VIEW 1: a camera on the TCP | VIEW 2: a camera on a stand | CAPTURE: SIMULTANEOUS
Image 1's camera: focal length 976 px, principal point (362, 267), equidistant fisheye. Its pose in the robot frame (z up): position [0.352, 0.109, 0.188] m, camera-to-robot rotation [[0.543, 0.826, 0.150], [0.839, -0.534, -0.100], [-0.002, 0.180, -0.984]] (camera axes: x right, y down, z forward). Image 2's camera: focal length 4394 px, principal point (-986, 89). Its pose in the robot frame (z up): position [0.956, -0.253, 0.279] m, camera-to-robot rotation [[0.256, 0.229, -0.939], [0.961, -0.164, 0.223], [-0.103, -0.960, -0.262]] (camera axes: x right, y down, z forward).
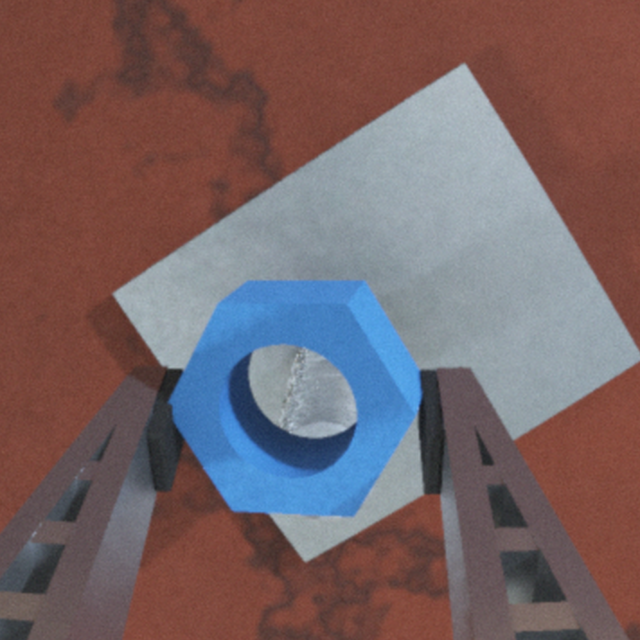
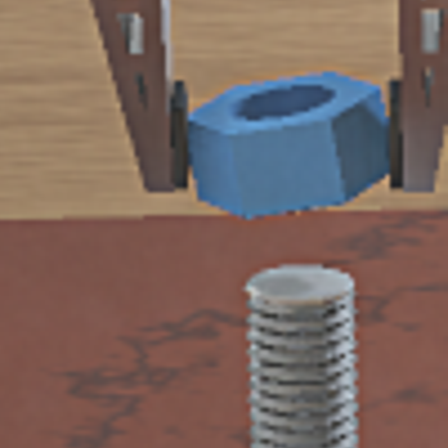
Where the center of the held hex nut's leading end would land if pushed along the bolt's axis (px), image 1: (314, 358)
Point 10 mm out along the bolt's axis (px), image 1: (319, 503)
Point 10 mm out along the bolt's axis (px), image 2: (298, 218)
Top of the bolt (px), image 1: (322, 474)
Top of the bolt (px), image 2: (300, 281)
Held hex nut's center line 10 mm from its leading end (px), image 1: (293, 402)
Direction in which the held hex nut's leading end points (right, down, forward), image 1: [0.15, -0.18, 0.97]
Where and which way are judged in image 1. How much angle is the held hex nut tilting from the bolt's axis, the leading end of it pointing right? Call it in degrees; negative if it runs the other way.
8
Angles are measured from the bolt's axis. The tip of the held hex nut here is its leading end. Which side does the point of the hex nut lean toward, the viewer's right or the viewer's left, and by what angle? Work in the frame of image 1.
The viewer's right, 8°
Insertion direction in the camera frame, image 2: [0.10, 0.96, 0.26]
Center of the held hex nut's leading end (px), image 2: (296, 186)
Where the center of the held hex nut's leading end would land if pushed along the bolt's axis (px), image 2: (298, 245)
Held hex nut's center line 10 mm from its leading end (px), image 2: (285, 124)
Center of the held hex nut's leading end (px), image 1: (310, 378)
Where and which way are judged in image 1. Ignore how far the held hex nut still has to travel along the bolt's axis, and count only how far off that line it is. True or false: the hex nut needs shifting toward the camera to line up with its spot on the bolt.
False
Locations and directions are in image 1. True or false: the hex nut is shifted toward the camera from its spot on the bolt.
True
